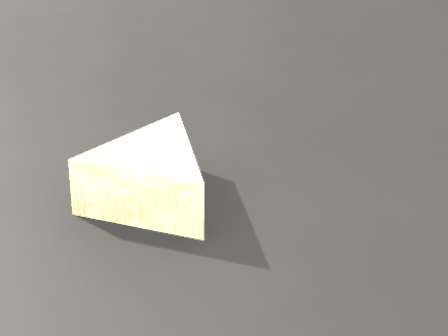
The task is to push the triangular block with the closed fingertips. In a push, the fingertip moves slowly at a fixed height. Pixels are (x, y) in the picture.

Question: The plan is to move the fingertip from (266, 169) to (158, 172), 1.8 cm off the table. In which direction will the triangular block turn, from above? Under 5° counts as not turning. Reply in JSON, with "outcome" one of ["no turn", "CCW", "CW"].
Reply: {"outcome": "CW"}
